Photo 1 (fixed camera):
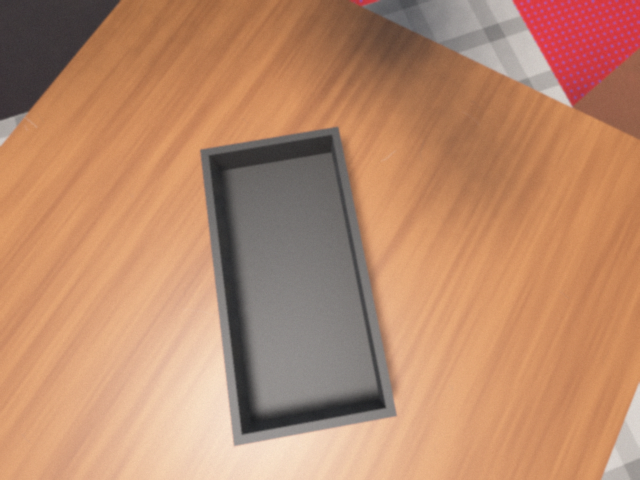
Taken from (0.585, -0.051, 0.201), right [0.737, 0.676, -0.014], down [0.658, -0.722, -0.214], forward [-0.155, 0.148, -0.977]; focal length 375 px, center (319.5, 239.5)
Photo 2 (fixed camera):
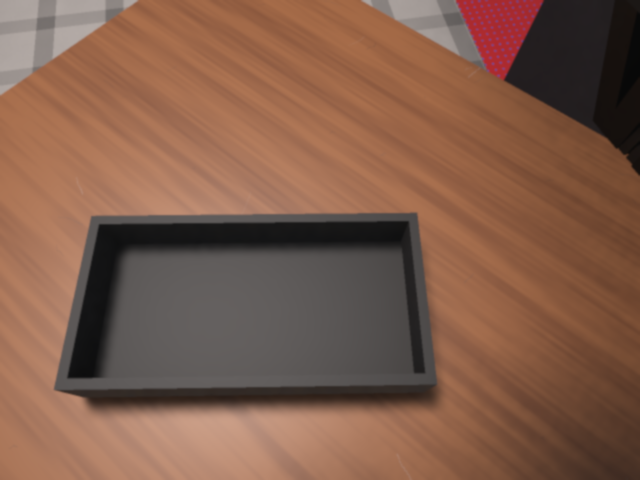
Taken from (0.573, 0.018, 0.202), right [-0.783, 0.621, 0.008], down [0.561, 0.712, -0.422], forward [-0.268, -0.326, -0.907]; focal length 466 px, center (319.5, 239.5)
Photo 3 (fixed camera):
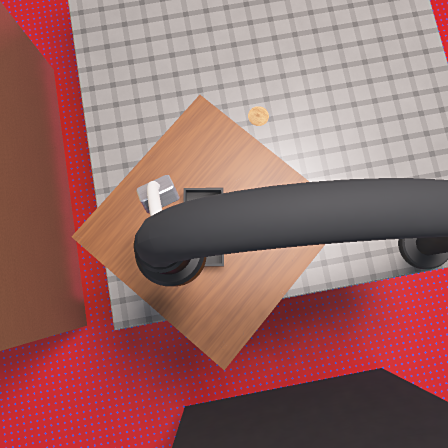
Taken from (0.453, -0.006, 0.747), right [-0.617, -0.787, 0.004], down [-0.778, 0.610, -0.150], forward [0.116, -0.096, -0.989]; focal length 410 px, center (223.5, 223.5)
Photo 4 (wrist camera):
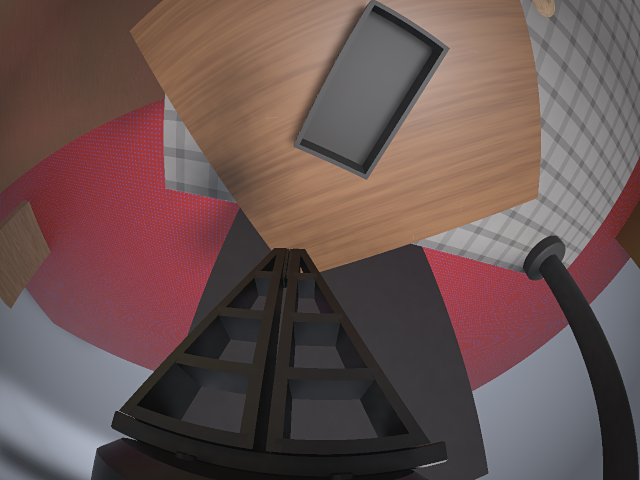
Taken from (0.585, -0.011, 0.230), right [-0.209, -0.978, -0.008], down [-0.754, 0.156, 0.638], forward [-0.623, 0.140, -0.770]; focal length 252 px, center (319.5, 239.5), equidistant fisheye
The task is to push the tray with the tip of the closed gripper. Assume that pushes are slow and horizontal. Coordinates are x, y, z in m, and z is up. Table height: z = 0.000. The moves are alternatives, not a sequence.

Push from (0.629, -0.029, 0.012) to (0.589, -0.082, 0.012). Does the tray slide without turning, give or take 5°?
No.

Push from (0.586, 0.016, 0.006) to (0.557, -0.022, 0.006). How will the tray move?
It slides, and turns counterclockwise by about 15° (seen from above).

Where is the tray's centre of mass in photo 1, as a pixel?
(293, 276)

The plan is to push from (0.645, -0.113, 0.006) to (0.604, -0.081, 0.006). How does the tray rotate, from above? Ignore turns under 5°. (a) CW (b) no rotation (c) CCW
b

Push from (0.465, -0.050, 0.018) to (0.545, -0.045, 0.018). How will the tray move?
It slides, and turns clockwise by about 20° (seen from above).

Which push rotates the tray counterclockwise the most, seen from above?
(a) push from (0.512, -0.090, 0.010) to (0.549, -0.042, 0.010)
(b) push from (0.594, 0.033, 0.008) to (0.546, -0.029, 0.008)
(b)

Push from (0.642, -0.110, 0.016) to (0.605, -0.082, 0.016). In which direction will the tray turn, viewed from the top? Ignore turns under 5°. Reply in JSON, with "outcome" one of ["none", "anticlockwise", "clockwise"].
{"outcome": "none"}

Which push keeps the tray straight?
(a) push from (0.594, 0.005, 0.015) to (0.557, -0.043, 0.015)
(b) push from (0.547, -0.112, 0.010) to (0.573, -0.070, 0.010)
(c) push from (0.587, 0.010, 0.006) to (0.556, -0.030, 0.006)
(a)

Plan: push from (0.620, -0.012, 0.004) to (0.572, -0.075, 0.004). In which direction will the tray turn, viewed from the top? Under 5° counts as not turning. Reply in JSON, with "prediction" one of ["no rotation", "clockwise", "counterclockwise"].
{"prediction": "clockwise"}

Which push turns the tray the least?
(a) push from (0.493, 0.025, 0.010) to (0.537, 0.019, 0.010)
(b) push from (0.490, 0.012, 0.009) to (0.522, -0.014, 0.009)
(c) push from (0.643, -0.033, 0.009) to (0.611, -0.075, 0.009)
(b)
